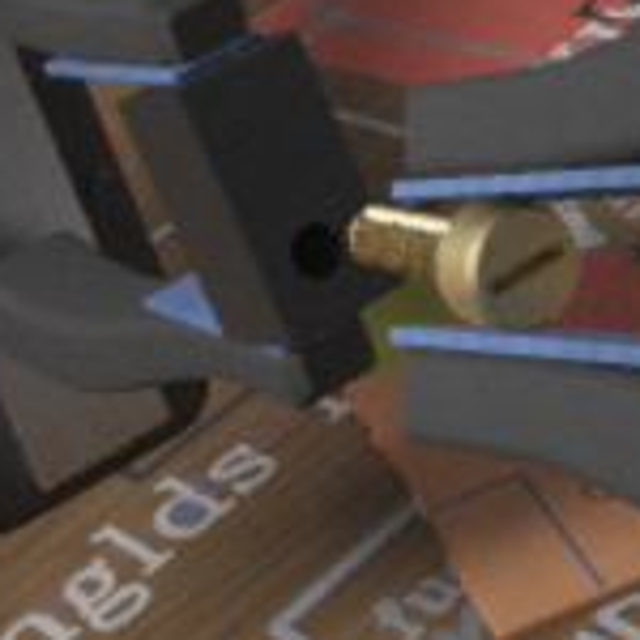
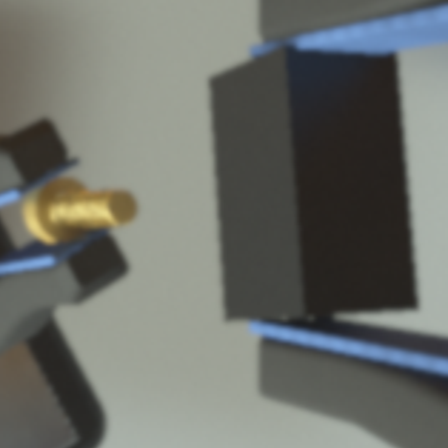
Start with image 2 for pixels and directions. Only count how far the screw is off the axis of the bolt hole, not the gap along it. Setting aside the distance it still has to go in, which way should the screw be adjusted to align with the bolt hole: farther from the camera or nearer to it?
Farther
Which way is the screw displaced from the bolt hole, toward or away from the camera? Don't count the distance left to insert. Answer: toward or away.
toward
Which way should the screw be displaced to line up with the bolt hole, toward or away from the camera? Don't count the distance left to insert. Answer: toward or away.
away
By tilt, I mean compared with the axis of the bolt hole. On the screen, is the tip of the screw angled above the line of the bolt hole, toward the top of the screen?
No
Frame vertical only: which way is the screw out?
Toward the bottom
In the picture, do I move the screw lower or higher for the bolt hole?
Move it higher in the picture.
